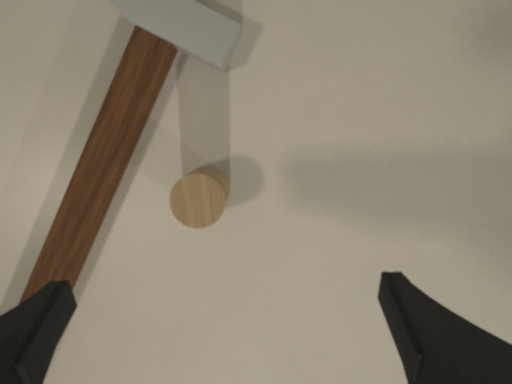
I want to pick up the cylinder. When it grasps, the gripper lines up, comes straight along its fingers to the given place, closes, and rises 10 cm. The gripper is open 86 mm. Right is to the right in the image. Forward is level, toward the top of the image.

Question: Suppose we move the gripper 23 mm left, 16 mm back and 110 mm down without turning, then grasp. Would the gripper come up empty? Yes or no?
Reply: Yes
